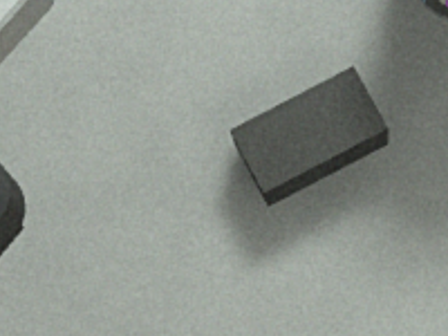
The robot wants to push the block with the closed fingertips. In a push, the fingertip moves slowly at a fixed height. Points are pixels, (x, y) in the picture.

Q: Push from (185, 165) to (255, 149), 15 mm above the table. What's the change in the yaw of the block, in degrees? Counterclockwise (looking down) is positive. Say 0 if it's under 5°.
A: 0
